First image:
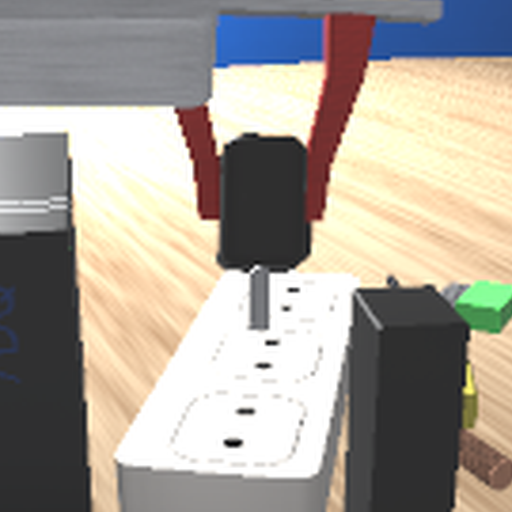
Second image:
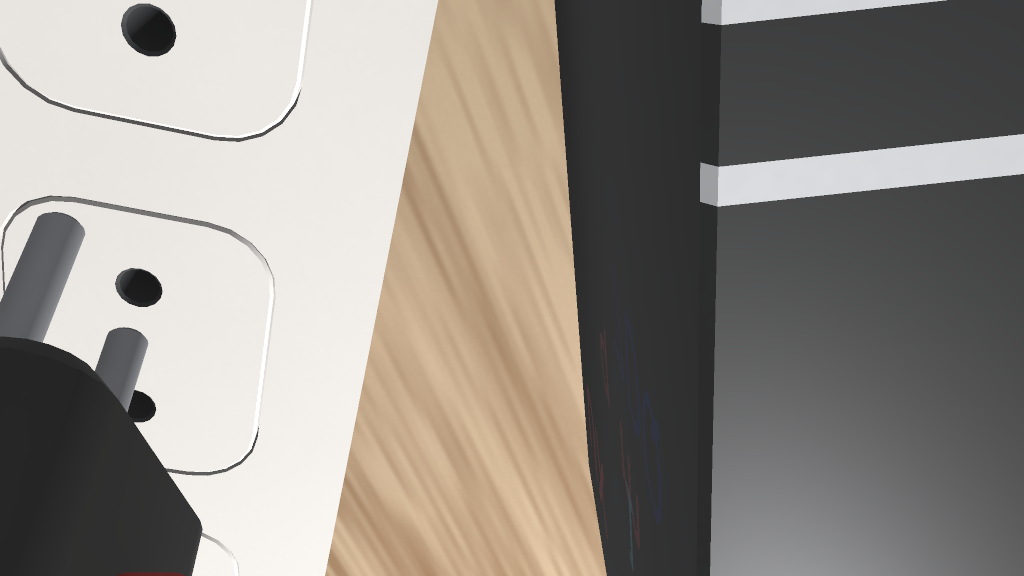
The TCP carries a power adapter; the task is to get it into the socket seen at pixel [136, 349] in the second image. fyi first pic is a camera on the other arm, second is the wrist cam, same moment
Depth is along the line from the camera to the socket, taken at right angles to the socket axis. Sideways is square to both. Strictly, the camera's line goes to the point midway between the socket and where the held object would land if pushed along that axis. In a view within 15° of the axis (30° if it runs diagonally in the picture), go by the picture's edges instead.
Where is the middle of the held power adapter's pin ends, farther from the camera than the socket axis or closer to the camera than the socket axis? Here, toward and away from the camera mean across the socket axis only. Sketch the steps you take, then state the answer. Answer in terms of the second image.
The second image: tip at (98, 284), socket at (136, 349)
The first image: tip at (257, 330), socket at (268, 353)
Let g be the gap along the axis, d the offset away from the second image's camera, and s the offset to the right in the second image
s ≈ -7.1 mm
In the second image it looks -4.5 mm out along the axis: 0.64 g + 0.77 d + 0.03 s = -4.5
In the first image it looks 6.6 mm out along the axis: 0.92 g + 0.33 d + 0.2 s = 6.6
Solving: g = 15.3 mm, d = -18.3 mm
=> Closer

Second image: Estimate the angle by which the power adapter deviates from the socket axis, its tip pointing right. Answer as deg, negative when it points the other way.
-10

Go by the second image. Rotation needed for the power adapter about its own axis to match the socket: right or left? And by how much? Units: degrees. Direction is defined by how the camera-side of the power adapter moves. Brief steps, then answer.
Across its tip, its midline runs from (78, 283) to (118, 284)
Matched to the socket, that would run from (77, 281) to (119, 287)
So it's rolled about 14° left
=> 14° right

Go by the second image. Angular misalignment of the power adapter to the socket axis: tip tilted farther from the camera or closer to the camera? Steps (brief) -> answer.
If it were straight, the power adapter would be seen about 37° from end-on
It's seen about 57° from end-on
Its rear end leans 57 - 37 = 20° farther from the camera, so its tip points closer to the camera
=> Closer
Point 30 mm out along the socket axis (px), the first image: (268, 262)
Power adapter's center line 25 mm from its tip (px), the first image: (259, 245)
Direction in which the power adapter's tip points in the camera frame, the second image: [0.02, -0.80, 0.60]
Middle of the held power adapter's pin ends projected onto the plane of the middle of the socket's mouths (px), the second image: (143, 217)
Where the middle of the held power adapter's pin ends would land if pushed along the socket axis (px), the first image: (257, 378)

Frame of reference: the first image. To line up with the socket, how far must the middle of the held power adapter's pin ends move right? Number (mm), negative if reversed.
3.2

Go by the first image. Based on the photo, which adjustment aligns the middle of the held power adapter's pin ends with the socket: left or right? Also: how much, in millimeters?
3.2 mm right
